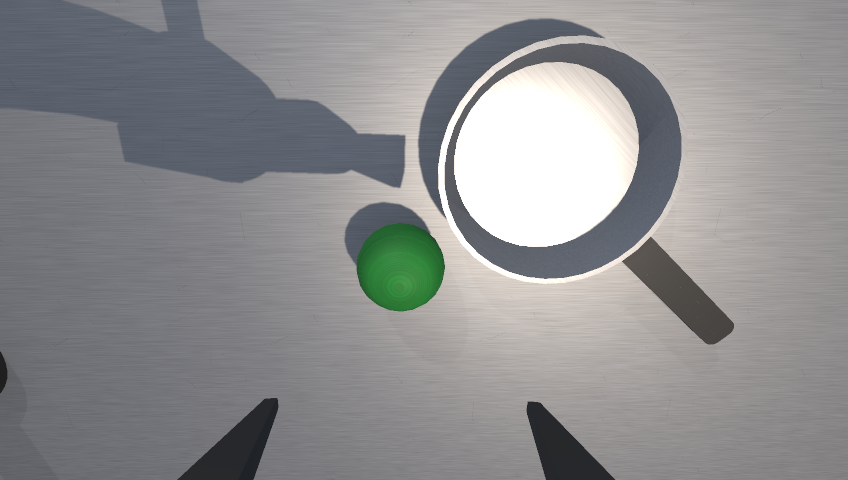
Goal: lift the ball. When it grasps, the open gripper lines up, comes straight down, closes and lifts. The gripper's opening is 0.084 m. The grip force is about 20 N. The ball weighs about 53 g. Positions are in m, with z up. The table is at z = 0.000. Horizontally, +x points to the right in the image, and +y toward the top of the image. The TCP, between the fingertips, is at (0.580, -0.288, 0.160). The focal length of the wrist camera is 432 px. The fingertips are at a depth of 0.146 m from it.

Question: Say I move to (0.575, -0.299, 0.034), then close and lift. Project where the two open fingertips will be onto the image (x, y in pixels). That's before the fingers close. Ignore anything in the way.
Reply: (330, 270) and (467, 273)

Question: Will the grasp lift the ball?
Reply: Yes.

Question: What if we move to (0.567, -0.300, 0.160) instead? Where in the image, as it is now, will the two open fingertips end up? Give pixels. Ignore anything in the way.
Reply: (241, 431) and (484, 433)

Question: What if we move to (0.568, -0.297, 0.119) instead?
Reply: (279, 352) and (474, 356)
